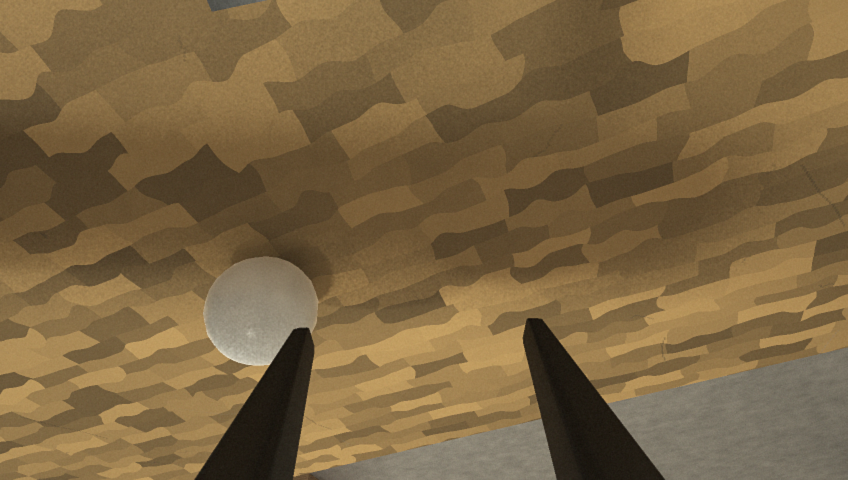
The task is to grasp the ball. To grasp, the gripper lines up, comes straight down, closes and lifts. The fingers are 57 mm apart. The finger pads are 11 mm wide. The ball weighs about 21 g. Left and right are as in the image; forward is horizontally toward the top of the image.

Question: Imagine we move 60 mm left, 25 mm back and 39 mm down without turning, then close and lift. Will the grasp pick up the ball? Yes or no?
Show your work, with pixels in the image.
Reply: Open fingertips: (178, 300) and (332, 294)
Their height above the table: 19 mm
Way in: clear.
The fingers overlap it by 22 mm from their tips.
Width at the pads: 39 mm
Once gripped, the pads press on it head-on.
Weight: about 21 g
Center of mass: (263, 309), 6 mm horizontally from the middle of where it's gripped
The pads can hold that.
Answer: Yes

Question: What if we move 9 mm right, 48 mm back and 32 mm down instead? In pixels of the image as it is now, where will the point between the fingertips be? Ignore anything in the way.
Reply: (440, 344)

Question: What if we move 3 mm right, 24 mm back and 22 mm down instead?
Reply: (427, 326)

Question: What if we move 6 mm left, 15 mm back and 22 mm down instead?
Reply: (399, 308)

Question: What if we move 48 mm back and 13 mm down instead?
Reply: (418, 387)

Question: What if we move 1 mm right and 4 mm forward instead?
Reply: (424, 323)

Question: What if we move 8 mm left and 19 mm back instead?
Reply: (391, 375)

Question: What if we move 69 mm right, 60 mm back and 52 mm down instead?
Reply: (566, 319)

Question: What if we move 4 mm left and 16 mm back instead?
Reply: (405, 368)
